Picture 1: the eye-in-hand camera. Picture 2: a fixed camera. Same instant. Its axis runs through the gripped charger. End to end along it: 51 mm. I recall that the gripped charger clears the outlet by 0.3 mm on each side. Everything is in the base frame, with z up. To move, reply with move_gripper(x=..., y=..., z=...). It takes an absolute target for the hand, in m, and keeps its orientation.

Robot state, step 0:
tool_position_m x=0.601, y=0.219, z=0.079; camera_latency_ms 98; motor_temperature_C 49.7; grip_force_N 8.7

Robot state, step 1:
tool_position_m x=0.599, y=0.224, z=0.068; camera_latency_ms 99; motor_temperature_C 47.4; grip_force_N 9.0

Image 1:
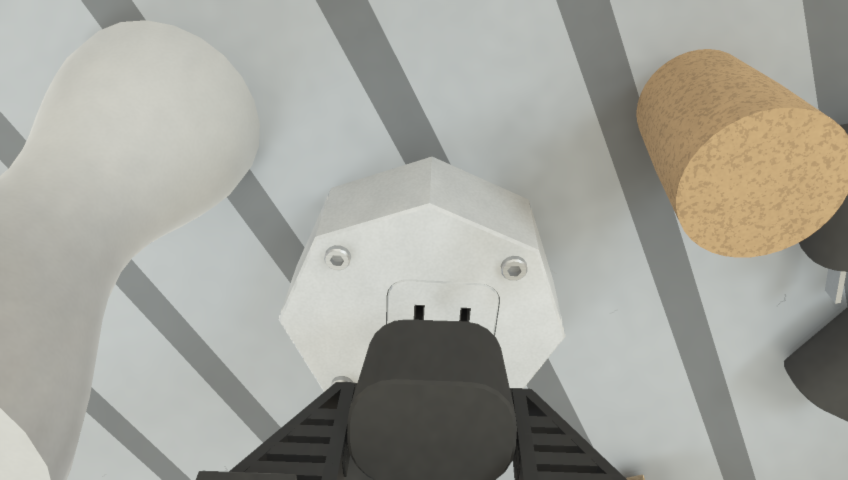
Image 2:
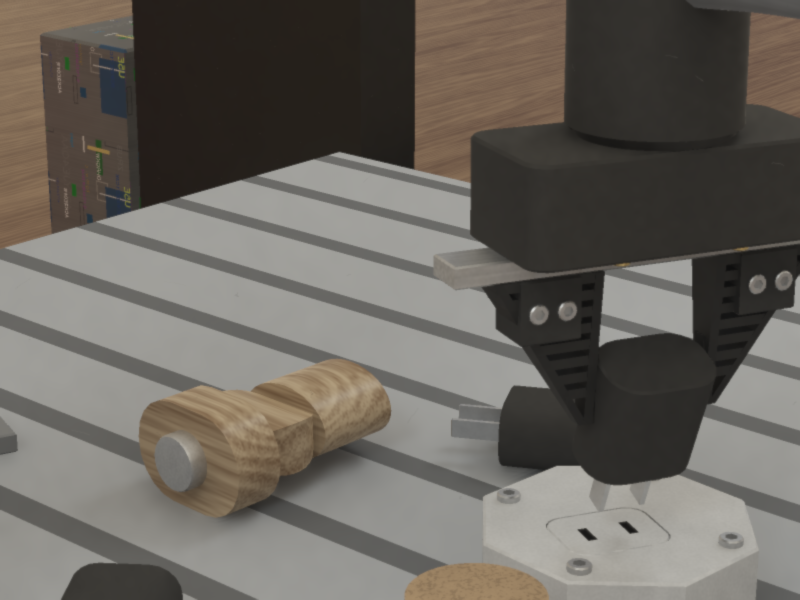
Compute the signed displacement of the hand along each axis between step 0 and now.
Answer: x=-0.002, y=0.005, z=-0.011

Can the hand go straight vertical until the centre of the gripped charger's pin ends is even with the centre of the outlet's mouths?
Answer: move_gripper(x=0.599, y=0.224, z=0.059)
